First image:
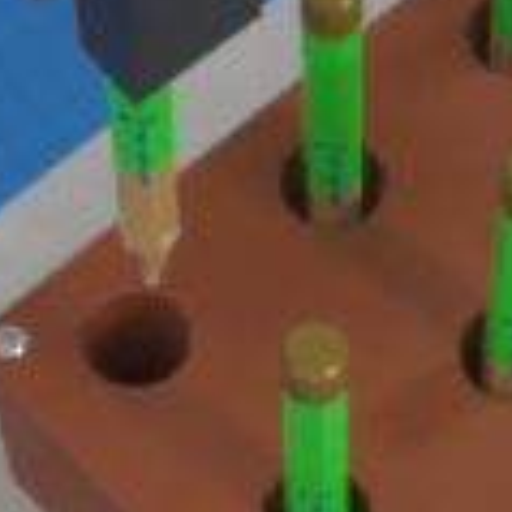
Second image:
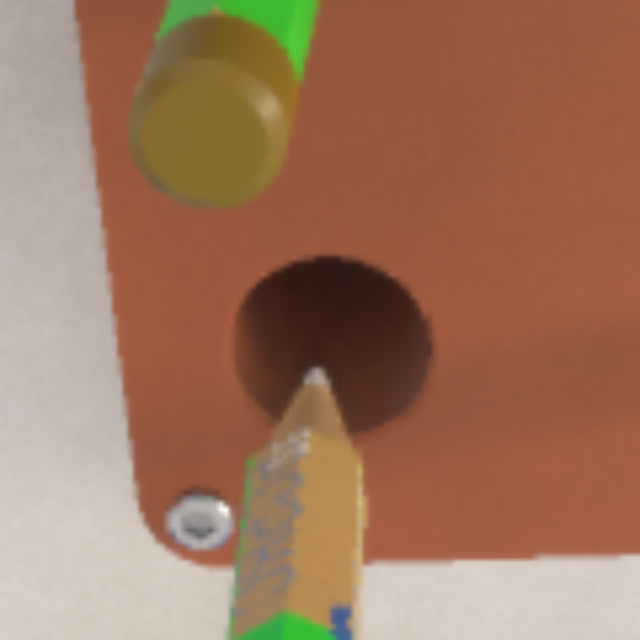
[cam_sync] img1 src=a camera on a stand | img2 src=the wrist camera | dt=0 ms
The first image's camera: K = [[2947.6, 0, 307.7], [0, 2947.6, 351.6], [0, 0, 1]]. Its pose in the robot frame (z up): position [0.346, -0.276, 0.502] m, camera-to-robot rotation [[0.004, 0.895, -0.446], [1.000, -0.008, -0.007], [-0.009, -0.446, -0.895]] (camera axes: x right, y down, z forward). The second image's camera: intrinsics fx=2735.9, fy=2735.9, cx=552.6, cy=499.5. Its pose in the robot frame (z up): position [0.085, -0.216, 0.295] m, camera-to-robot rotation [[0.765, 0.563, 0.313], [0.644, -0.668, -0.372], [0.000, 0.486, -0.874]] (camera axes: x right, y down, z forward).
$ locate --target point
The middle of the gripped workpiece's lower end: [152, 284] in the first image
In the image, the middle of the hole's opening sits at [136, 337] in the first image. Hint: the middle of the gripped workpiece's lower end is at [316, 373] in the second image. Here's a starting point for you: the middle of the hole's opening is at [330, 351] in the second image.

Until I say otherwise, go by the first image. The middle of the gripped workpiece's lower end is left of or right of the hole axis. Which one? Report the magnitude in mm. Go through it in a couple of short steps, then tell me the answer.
Leading end at [152, 284], hole at [136, 337]
Gap along the axis ≈ 12.7 mm
Pushed straight in, it lands at [157, 321]
Its miss has a component of 22.7 px right
Scale that way ≈ 6.33 px/mm
Offset = 22.7 / 6.33 = 3.6 mm
=> 3.6 mm right
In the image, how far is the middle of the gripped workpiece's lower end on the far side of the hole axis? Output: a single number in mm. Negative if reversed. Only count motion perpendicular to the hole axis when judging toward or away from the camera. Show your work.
The first image: leading end at [152, 284], hole at [136, 337]
The second image: leading end at [316, 373], hole at [330, 351]
Let g be the gap along the axis, d the offset away from the first image's camera, and s the offset to the right in the first image
s ≈ 3.6 mm
In the first image it looks 7.8 mm out along the axis: 0.45 g + 0.89 d - 0.01 s = 7.8
In the second image it looks 1.9 mm out along the axis: 0.44 g - 0.33 d - 0.83 s = 1.9
Solving: g = 12.8 mm, d = 2.3 mm
=> +2.3
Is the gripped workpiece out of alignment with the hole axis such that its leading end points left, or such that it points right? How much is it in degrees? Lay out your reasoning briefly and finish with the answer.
Leading end at [152, 284]
50 mm back along its center line: [141, 125]
If it were straight, that would be at [132, 116]
The difference has a component of 7.6 px right
At about 7.19 px/mm, that's 7.6 / 7.19 = 1.1 mm
Its back end leans asin(1.1 / 50) = 1° that way, so its leading end points left
=> 1° left
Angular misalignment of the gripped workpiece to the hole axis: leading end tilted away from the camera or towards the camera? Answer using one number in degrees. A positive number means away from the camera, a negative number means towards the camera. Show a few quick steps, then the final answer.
If it were straight, the gripped workpiece would be seen about 28° from end-on
It's seen about 26° from end-on
Its back end leans 28 - 26 = 2° towards the camera, so its leading end points away from the camera
=> +2
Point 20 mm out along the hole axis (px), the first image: [128, 278]
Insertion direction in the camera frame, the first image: [0.01, 0.45, 0.89]
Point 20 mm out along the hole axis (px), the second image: [312, 463]
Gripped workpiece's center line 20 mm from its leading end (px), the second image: [306, 493]
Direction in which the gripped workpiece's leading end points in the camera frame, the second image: [-0.04, -0.49, 0.87]
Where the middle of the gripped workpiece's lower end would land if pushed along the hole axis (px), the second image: [328, 305]
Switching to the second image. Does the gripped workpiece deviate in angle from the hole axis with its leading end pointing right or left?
Left
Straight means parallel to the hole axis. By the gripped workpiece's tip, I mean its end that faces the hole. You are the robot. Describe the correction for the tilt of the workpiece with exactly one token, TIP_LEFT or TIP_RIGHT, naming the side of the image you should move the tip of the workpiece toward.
TIP_RIGHT
